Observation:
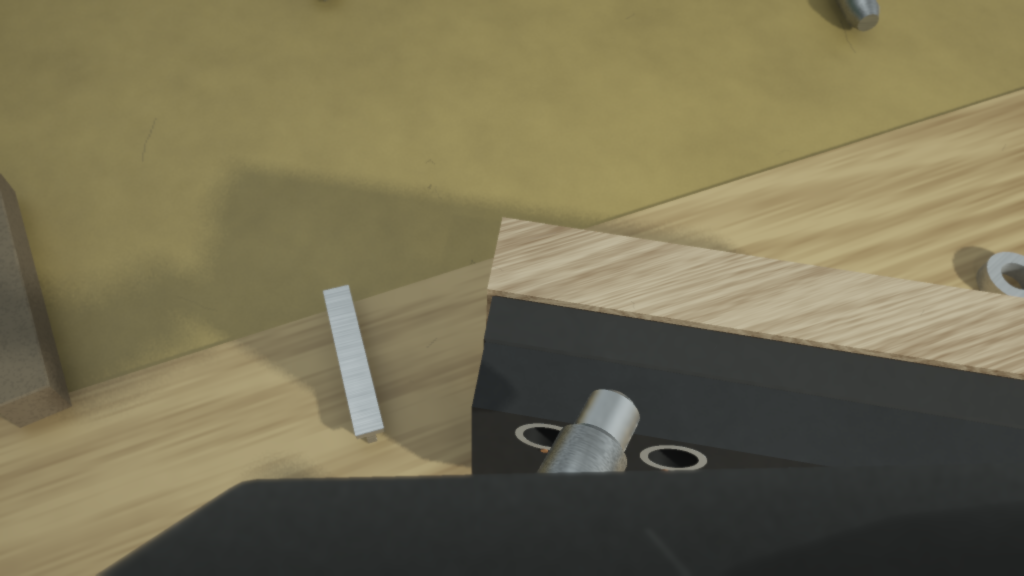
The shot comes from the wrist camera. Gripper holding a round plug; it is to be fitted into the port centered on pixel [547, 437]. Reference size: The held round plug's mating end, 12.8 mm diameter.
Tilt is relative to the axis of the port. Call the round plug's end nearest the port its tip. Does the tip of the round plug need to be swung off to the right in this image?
No.

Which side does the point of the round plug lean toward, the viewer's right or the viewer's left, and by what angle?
The viewer's right, 19.0°

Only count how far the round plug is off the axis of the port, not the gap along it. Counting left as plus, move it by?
16 mm

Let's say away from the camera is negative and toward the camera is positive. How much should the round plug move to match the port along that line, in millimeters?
-31 mm

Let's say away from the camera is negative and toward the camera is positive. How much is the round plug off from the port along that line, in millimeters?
+31 mm

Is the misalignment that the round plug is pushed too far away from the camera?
No

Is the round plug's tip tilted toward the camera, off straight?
No.

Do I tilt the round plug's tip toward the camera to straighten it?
Yes.
